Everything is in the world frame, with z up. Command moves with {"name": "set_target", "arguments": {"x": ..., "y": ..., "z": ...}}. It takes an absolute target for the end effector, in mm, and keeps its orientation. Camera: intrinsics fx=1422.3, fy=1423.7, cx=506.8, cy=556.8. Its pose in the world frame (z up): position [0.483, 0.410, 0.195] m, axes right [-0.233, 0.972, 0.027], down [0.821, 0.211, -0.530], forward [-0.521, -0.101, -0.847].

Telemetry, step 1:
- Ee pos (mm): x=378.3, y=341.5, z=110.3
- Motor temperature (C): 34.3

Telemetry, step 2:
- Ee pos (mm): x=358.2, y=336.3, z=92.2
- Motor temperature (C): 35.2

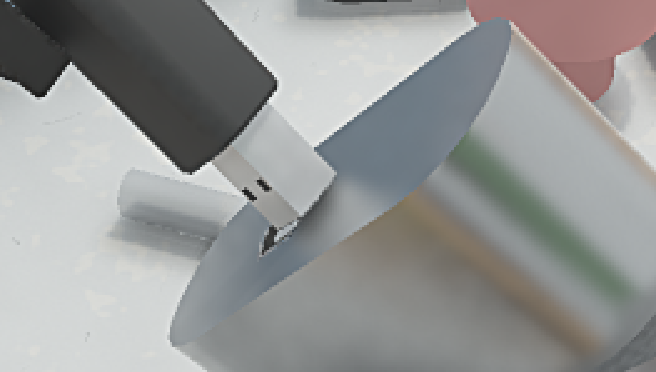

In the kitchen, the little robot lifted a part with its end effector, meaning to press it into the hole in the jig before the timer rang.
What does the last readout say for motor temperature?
35.2 C
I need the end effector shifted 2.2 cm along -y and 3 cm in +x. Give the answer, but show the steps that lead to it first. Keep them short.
Now at x=358.2, y=336.3, z=92.2
Move by x=30.0, y=-22.0, z=0.0
x: 358.2 + 30.0 = 388.2
y: 336.3 - 22.0 = 314.3
z: 92.2 + 0.0 = 92.2
Final answer: {"name": "set_target", "arguments": {"x": 388.2, "y": 314.3, "z": 92.2}}
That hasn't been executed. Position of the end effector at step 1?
x=378.3, y=341.5, z=110.3
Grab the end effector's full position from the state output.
x=358.2, y=336.3, z=92.2
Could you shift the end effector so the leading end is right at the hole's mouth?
{"name": "set_target", "arguments": {"x": 357.4, "y": 332.8, "z": 87.5}}
